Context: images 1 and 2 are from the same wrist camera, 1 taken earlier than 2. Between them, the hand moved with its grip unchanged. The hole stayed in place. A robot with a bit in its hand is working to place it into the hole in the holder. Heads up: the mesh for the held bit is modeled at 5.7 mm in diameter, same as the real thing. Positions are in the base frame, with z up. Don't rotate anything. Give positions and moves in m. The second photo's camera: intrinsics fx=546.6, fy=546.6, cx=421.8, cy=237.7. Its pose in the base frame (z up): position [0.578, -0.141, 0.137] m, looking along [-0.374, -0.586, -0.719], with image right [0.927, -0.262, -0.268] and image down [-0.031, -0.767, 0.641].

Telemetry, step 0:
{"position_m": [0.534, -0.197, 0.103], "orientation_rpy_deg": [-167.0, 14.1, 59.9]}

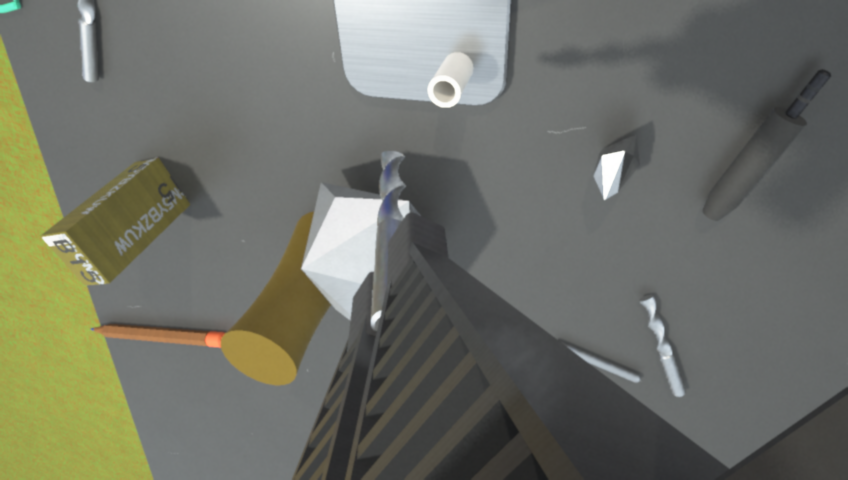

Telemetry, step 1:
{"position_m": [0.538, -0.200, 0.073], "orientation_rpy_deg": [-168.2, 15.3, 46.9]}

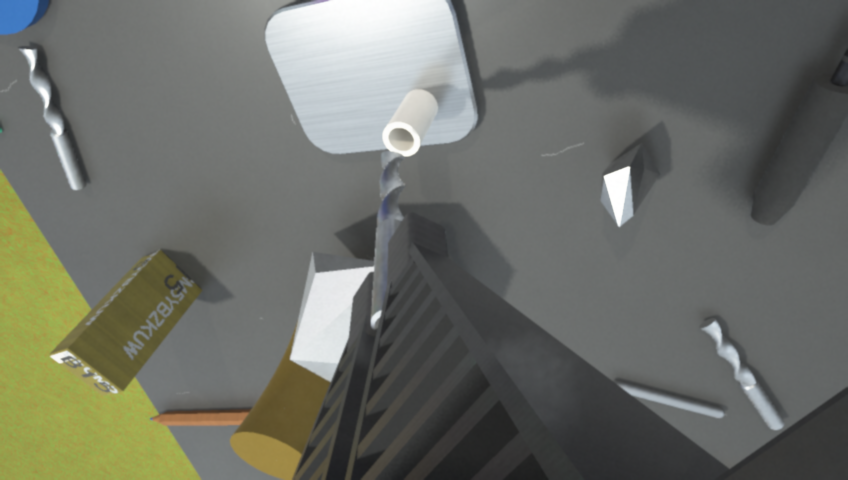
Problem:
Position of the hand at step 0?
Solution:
[0.534, -0.197, 0.103]
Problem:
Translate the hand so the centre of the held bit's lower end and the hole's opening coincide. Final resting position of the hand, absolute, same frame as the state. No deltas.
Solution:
[0.537, -0.201, 0.063]
